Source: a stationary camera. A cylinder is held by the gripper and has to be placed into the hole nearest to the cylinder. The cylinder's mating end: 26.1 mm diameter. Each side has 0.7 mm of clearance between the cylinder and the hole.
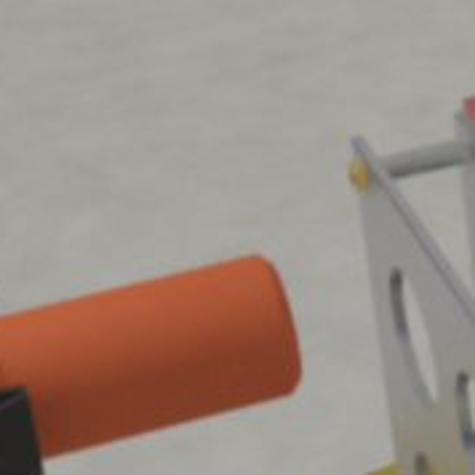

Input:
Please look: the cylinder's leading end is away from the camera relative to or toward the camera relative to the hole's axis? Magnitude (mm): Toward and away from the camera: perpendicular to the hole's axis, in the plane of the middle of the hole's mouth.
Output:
Can't tell exactly from this view: somewhere between 5.0 mm toward and 6.0 mm away. A closer look or another angle would help.
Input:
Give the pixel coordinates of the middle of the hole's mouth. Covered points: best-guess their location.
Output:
(413, 340)
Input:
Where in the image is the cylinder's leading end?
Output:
(284, 321)
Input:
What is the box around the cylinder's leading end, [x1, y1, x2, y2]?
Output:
[267, 261, 302, 381]
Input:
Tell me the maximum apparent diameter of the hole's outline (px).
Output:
151 px
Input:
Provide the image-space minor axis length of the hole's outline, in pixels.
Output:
29 px
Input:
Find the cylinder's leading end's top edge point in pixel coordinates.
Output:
(269, 261)
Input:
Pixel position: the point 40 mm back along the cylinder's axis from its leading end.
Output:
(60, 378)
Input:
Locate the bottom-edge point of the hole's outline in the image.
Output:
(431, 413)
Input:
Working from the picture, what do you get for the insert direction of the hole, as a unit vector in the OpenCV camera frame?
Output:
[0.92, -0.23, 0.31]
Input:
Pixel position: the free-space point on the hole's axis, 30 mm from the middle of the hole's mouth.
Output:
(251, 382)
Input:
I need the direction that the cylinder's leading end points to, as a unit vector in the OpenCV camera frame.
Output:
[0.92, -0.23, 0.31]
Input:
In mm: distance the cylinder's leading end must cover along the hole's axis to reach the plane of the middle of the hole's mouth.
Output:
22.2 mm
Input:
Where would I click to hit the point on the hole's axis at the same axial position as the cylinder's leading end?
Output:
(294, 371)
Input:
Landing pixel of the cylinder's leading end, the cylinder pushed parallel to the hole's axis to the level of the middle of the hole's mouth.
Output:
(403, 291)
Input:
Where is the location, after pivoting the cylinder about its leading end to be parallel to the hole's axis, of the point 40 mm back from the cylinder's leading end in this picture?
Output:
(60, 378)
